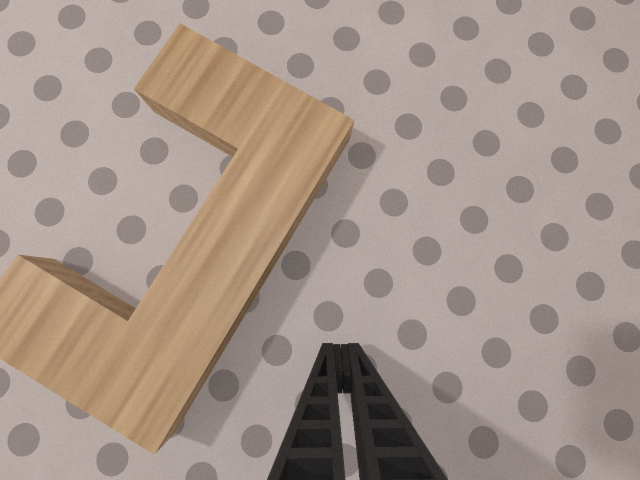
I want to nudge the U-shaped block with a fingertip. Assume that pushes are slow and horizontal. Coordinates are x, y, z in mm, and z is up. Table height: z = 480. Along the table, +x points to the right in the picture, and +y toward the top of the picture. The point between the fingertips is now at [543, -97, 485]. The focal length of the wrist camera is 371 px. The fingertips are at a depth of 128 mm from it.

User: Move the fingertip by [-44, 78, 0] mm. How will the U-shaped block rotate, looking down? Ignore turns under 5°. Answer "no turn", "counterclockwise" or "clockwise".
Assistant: counterclockwise

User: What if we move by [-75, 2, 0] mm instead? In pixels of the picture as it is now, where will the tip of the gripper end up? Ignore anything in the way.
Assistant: [121, 348]

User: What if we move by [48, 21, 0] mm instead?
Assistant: [475, 290]
